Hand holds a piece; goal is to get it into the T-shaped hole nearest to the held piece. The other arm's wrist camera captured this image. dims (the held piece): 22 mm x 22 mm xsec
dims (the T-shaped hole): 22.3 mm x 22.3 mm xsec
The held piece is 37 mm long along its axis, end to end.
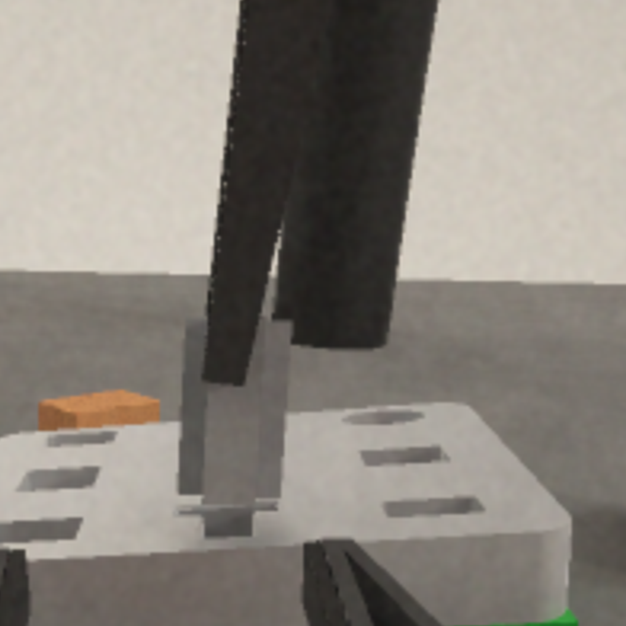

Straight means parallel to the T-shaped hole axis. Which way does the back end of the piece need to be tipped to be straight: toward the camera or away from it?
The back end needs to be tipped toward the camera.
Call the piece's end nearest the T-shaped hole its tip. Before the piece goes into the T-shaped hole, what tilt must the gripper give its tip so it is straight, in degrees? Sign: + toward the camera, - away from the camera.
-11°
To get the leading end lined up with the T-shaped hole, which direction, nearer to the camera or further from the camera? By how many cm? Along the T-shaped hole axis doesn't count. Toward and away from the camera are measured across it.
Hard to tell from this view: somewhere between 0.00 cm and 1.00 cm further. I'd look again from closer, or from another side.
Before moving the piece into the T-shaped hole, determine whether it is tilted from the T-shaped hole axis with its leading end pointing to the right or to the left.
Left
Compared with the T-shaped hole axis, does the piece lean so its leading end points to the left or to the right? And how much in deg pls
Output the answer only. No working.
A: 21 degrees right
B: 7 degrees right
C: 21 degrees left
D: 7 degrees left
D
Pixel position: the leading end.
[228, 499]
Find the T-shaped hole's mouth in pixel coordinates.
[226, 519]
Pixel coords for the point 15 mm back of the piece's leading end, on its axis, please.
[232, 426]
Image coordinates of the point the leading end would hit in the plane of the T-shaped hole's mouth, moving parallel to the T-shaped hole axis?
[230, 529]
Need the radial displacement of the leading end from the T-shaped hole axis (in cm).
0.73
